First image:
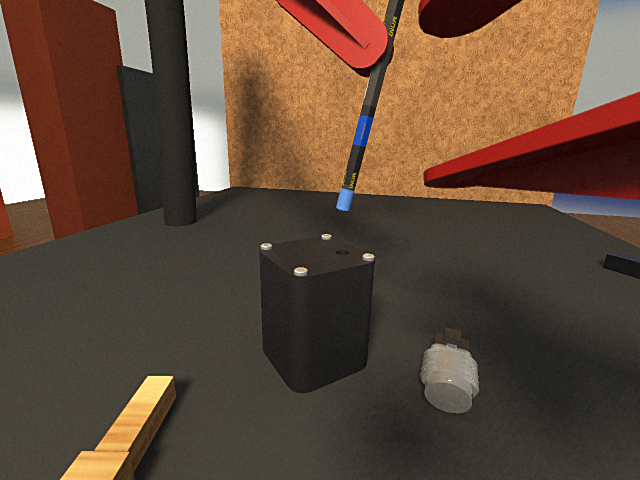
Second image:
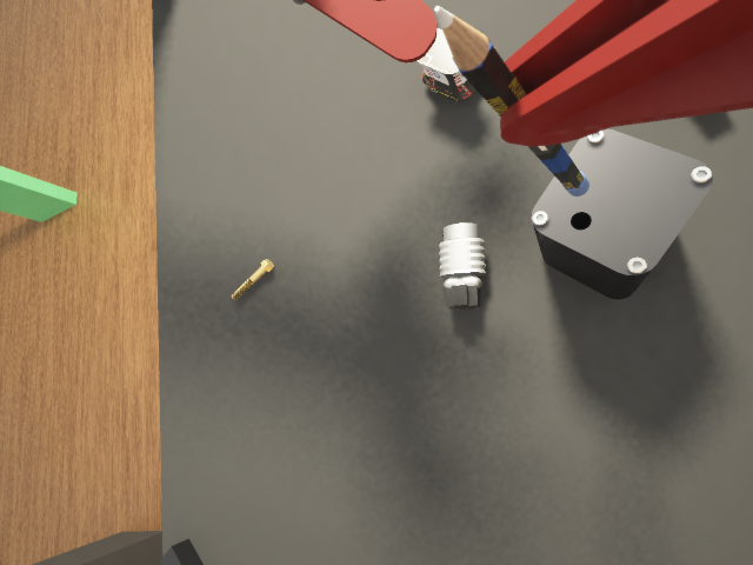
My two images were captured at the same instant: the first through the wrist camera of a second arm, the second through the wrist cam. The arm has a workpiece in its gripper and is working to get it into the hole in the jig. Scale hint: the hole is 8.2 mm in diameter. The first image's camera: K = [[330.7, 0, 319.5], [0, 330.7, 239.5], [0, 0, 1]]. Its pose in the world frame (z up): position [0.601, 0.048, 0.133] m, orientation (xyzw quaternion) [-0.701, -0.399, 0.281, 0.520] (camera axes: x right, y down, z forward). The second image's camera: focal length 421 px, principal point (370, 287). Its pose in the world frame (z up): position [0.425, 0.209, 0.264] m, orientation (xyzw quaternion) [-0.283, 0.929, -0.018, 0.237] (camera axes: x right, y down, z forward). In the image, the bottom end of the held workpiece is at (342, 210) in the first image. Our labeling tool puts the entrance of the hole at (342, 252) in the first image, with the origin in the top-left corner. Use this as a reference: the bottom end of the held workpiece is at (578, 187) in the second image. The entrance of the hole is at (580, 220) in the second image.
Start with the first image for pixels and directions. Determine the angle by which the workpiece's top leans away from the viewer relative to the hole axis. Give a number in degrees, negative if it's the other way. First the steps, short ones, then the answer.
If it were straight, the workpiece would be seen about 78° from end-on
It's seen about 81° from end-on
Its top leans 81 - 78 = 3° away from the viewer, so its leading end points toward the viewer
=> +3

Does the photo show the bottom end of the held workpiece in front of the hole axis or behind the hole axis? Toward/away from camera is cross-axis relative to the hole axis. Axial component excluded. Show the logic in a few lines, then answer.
The first image: leading end at (342, 210), hole at (342, 252)
The second image: leading end at (578, 187), hole at (580, 220)
Let g be the gap along the axis, d the offset away from the first image's camera, and s the offset to the right in the first image
s ≈ -1.1 mm
In the first image it looks 22.5 mm out along the axis: 0.94 g + 0.34 d = 22.5
In the second image it looks 12.8 mm out along the axis: 0.3 g - 0.87 d - 0.4 s = 12.8
Solving: g = 25.9 mm, d = -5.3 mm
=> In front

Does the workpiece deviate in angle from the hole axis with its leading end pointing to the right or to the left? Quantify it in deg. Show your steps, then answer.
Leading end at (342, 210)
50 mm back along its center line: (367, 114)
If it were straight, that would be at (346, 111)
The difference has a component of 20.9 px to the right
At about 2.02 px/mm, that's 20.9 / 2.02 = 10.3 mm
Its top leans asin(10.3 / 50) = 12° that way, so its leading end points to the left
=> Left, 12°
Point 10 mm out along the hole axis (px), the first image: (343, 236)
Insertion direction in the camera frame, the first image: [-0.02, 0.95, 0.30]
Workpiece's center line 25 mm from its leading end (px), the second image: (565, 170)
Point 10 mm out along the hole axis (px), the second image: (581, 213)
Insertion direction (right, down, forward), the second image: [0.43, 0.17, 0.89]
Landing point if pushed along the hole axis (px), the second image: (578, 209)
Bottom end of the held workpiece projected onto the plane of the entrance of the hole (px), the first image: (340, 255)
